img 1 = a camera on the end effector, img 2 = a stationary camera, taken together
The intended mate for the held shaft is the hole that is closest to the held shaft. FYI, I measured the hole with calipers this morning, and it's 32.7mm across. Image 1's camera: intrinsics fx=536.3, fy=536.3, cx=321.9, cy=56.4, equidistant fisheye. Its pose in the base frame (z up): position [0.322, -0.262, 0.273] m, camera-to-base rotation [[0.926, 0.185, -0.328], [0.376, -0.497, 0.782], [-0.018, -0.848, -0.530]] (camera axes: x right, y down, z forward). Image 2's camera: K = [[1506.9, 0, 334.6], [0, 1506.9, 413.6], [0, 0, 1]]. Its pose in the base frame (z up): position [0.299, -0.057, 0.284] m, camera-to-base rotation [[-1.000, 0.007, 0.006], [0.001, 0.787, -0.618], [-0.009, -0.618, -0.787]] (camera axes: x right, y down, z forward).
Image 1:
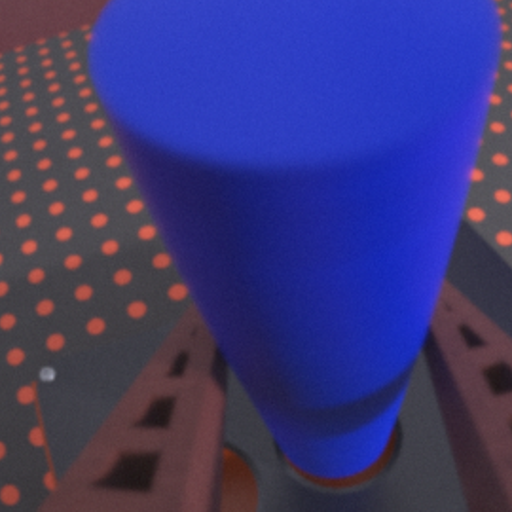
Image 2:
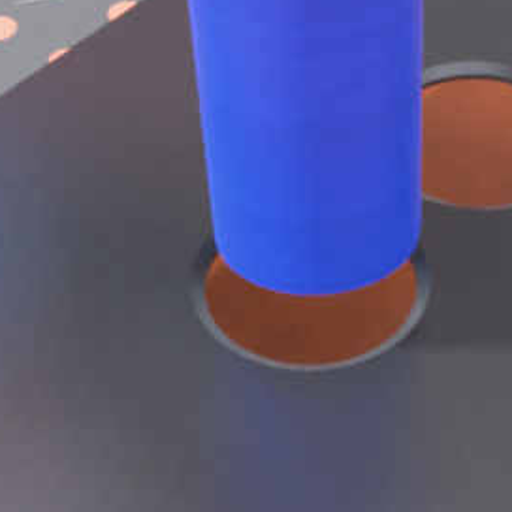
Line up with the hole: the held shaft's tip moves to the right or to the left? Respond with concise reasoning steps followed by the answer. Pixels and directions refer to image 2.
Leading end at (317, 227), hole at (310, 278)
Gap along the axis ≈ 10.0 mm
Pushed straight in, it lands at (318, 274)
Its miss has a component of 8.3 px to the right
Scale that way ≈ 6.55 px/mm
Offset = 8.3 / 6.55 = 1.3 mm
Answer: left

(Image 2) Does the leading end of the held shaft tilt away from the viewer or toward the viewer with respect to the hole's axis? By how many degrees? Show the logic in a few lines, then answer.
Leading end at (317, 227)
30 mm back along its center line: (308, 50)
If it were straight, that would be at (313, 64)
The difference has a component of 15.8 px away from the viewer
At about 4.82 px/mm, that's 15.8 / 4.82 = 3.3 mm
Its tail end leans asin(3.3 / 30) = 6° that way, so its leading end points toward the viewer
Answer: toward, 6°

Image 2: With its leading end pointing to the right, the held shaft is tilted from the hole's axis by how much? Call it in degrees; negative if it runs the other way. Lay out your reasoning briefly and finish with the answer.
Leading end at (317, 227)
30 mm back along its center line: (308, 50)
If it were straight, that would be at (313, 64)
The difference has a component of 4.3 px to the left
At about 7.53 px/mm, that's 4.3 / 7.53 = 0.6 mm
Its tail end leans asin(0.6 / 30) = 1° that way, so its leading end points to the right
Answer: 1
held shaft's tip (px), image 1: (332, 425)
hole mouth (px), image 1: (338, 435)
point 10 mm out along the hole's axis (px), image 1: (338, 424)
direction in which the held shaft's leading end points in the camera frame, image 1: [0.04, 0.78, 0.62]
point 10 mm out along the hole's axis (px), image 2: (309, 231)
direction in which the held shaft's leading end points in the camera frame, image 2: [0.03, 0.70, 0.71]
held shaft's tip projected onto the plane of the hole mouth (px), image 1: (332, 436)
